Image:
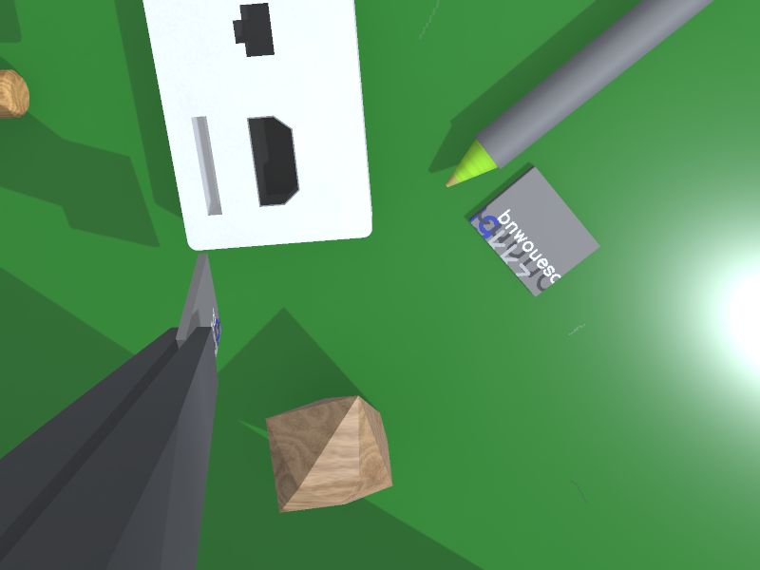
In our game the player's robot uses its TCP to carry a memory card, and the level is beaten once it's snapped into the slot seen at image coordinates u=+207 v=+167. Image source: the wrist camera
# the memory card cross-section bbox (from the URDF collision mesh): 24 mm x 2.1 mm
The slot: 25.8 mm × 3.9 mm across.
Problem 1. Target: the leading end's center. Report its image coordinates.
(210, 292)

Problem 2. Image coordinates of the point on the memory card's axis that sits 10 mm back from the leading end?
(205, 316)

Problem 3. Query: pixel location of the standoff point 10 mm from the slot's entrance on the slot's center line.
(198, 174)

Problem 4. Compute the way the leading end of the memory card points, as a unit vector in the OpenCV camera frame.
[-0.06, -0.59, 0.80]

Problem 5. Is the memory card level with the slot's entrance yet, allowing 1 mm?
No

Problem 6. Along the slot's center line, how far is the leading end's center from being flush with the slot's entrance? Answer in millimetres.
15.4 mm

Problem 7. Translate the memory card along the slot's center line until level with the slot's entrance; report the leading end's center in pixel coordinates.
(223, 271)

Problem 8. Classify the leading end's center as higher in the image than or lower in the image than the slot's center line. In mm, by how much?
28.9 mm lower

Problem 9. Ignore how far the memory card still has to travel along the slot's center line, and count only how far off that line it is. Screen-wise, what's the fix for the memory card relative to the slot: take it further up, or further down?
Take it further up on the screen.

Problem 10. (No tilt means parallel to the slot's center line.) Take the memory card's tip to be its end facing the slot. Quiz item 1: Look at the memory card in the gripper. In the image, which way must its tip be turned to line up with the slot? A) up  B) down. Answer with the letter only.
B

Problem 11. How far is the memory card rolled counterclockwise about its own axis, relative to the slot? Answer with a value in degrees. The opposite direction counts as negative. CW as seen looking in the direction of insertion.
-3

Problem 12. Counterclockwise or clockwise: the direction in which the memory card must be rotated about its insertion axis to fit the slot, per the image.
counterclockwise
